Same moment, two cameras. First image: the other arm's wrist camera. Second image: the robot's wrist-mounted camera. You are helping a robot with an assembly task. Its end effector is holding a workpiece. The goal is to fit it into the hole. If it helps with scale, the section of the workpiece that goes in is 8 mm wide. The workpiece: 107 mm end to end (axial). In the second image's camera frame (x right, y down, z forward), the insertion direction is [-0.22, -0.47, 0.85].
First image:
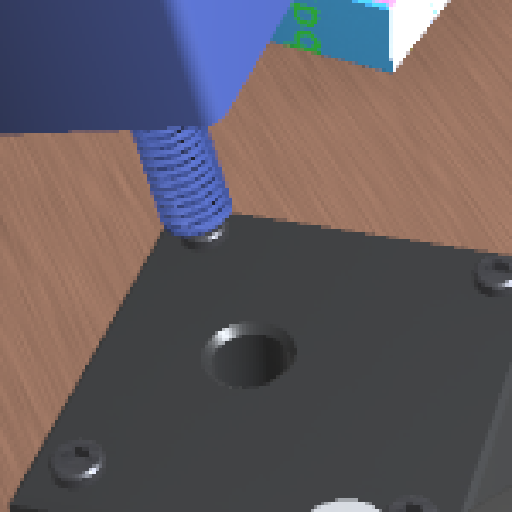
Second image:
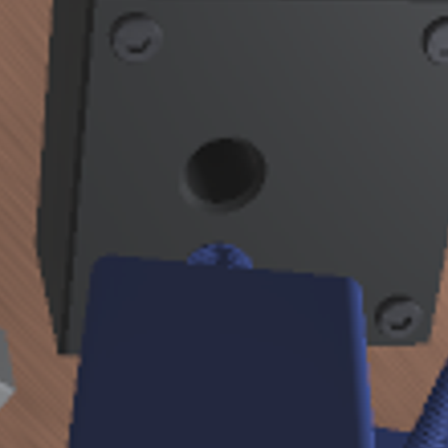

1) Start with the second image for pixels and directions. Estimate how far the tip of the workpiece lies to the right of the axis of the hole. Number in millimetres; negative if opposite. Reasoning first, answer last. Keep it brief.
Leading end at (218, 272), hole at (222, 175)
Gap along the axis ≈ 20.2 mm
Pushed straight in, it lands at (185, 180)
Its miss has a component of 36.8 px left
Scale that way ≈ 8.47 px/mm
Offset = 36.8 / 8.47 = 4.3 mm
Answer: -4.3

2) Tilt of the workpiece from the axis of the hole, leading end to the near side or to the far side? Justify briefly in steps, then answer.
Leading end at (218, 272)
30 mm back along its center line: (213, 433)
If it were straight, that would be at (279, 441)
The difference has a component of 26.3 px to the near side
At about 8.12 px/mm, that's 26.3 / 8.12 = 3.2 mm
Its rear end leans asin(3.2 / 30) = 6° that way, so its leading end points to the far side
Answer: Far side

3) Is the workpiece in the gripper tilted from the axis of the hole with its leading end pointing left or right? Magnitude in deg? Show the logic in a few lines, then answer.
Leading end at (218, 272)
30 mm back along its center line: (213, 433)
If it were straight, that would be at (279, 441)
The difference has a component of 58.3 px left
At about 10.48 px/mm, that's 58.3 / 10.48 = 5.6 mm
Its rear end leans asin(5.6 / 30) = 11° that way, so its leading end points right
Answer: Right, 11 degrees
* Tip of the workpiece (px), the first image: (198, 216)
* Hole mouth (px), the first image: (249, 354)
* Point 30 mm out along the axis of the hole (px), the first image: (233, 147)
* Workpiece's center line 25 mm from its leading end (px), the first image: (135, 24)
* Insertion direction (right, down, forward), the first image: [-0.03, 0.86, 0.51]
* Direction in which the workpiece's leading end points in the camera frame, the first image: [0.17, 0.88, 0.45]
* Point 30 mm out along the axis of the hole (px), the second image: (278, 317)
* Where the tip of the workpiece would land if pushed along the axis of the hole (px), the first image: (209, 352)
